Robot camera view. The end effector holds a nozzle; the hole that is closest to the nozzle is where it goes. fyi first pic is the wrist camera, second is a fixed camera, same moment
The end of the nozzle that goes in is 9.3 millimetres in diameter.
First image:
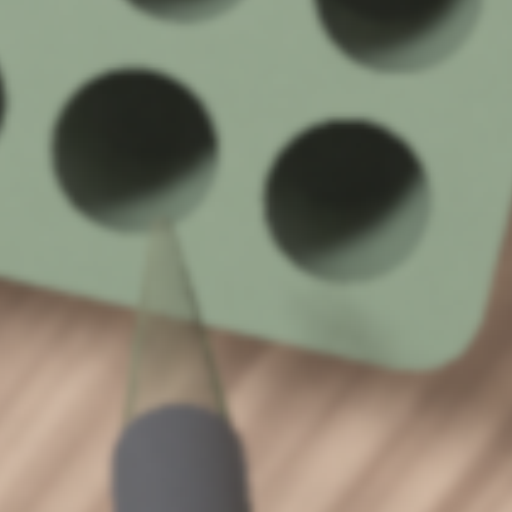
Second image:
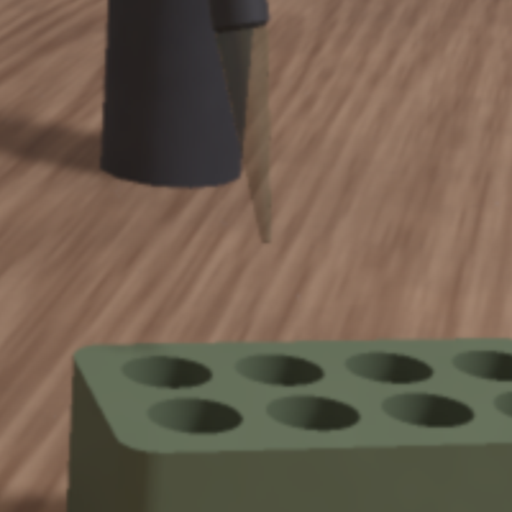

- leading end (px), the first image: [162, 224]
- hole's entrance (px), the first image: [134, 150]
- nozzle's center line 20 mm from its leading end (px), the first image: [170, 340]
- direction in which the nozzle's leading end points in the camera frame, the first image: [-0.08, -0.41, 0.91]
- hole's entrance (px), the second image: [279, 369]
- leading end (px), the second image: [266, 242]
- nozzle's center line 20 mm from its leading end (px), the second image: [253, 128]
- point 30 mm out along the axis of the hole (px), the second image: [295, 210]
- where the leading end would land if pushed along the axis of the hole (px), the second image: [254, 368]
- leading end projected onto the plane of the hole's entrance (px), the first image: [177, 169]
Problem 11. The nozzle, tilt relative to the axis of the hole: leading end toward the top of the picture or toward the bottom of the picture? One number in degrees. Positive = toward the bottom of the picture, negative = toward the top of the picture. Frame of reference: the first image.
-15
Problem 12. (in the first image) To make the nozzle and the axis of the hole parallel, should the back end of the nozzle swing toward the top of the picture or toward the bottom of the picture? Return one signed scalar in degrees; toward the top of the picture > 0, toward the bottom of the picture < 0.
+15
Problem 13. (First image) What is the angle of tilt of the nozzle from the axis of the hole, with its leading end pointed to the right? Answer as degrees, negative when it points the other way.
-5
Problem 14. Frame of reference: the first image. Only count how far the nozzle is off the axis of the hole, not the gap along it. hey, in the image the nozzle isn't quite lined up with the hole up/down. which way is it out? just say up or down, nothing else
down
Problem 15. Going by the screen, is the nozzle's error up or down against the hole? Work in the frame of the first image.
The error is down on the screen.
